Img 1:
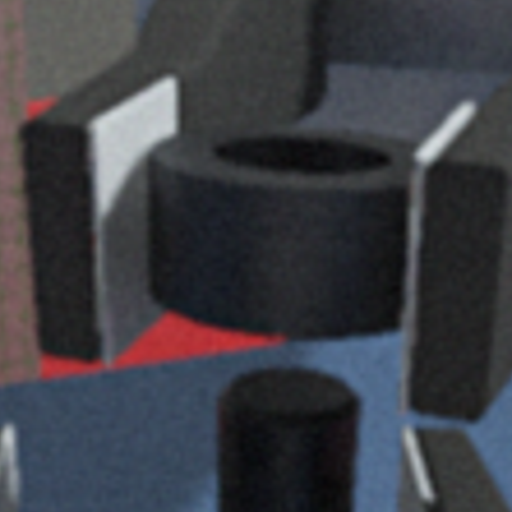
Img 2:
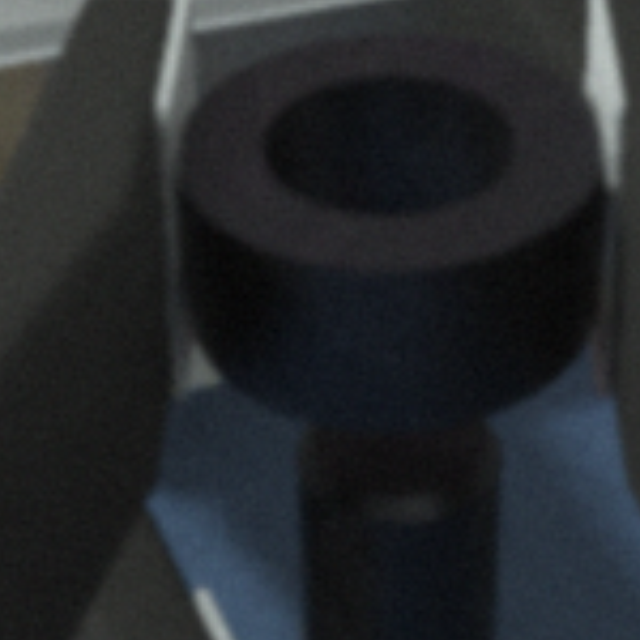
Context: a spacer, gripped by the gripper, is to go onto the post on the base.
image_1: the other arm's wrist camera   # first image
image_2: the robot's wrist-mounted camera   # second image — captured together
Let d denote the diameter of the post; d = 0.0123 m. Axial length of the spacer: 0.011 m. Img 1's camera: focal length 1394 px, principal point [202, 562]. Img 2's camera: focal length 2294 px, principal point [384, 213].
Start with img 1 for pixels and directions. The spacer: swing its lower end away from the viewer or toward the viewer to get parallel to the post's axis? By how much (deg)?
1 degree away

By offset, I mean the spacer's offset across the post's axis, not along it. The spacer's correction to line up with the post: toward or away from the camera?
Away

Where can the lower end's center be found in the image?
[292, 295]

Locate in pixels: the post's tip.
[290, 388]

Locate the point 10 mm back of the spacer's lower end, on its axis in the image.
[300, 168]

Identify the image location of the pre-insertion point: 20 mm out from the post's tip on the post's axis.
[300, 147]

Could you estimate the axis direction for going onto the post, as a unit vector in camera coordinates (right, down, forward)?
[-0.01, 0.87, 0.48]

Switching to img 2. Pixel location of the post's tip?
[399, 440]

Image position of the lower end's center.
[392, 303]

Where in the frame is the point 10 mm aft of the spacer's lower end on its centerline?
[389, 159]

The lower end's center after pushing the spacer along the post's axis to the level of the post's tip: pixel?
[393, 422]

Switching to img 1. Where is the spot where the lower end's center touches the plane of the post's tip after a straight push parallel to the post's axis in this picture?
[287, 396]

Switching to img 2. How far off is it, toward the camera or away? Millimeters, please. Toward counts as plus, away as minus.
-2 mm

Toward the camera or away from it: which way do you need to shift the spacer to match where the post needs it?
Toward
